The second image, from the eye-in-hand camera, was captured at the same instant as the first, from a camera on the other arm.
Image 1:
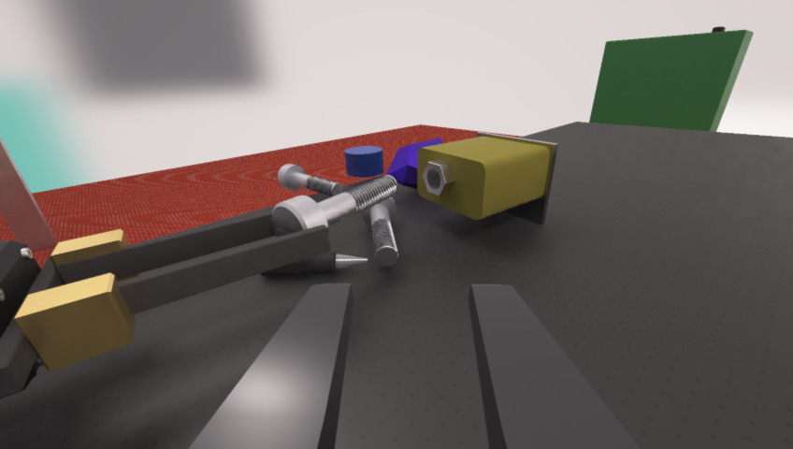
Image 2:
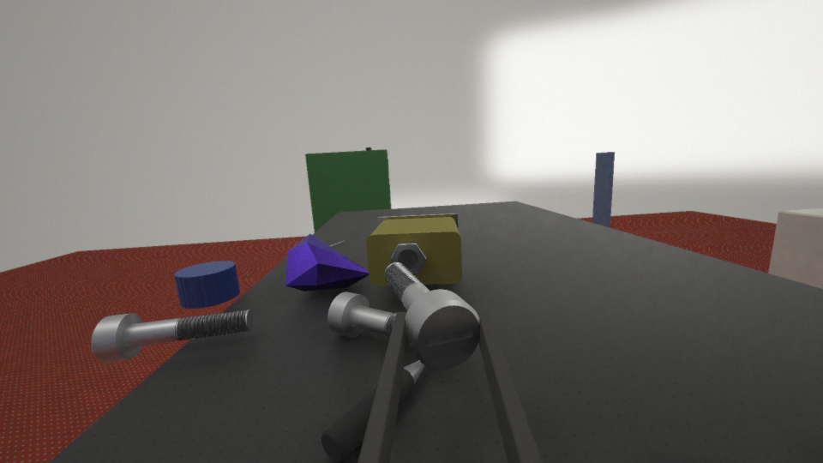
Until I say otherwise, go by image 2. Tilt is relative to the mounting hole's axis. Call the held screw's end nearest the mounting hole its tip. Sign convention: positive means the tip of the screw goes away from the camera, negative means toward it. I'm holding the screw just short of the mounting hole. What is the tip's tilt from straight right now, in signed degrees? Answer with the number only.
8.0
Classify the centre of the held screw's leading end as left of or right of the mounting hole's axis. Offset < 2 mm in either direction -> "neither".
Left
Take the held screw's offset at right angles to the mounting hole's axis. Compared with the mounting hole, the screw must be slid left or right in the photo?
Right
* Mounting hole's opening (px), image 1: [433, 179]
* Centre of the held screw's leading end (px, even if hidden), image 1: [389, 185]
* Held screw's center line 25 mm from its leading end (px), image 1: [367, 195]
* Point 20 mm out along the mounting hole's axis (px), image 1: [412, 184]
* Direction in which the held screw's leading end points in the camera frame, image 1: [0.58, -0.36, 0.73]
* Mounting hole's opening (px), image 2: [408, 259]
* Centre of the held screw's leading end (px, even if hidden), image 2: [395, 273]
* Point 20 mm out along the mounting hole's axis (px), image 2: [405, 267]
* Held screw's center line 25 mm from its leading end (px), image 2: [405, 285]
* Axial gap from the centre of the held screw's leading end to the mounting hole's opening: 37.2 mm
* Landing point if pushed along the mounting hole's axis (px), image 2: [401, 257]
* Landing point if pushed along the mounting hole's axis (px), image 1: [429, 175]
